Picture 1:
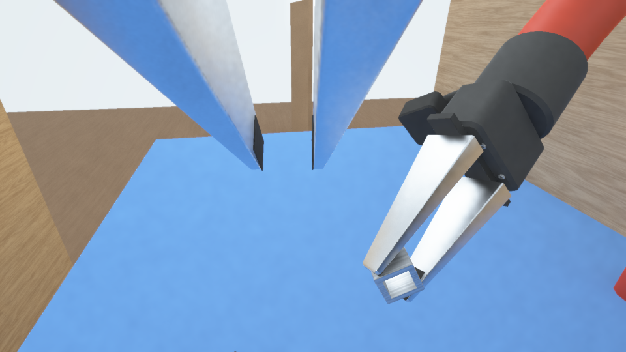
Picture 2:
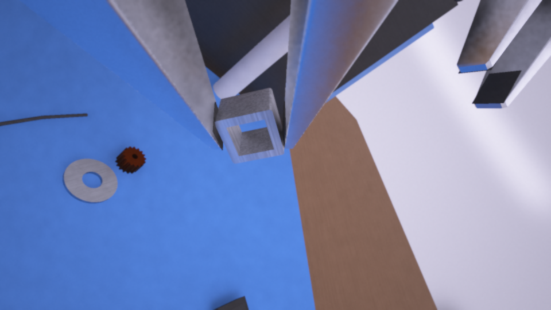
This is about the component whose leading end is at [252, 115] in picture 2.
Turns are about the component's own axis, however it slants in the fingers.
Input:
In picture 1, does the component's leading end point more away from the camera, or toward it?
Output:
toward

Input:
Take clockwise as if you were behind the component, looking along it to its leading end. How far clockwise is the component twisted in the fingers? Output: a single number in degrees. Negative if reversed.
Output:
-14

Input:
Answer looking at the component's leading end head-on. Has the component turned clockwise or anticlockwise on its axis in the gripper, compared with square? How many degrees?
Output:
14° clockwise
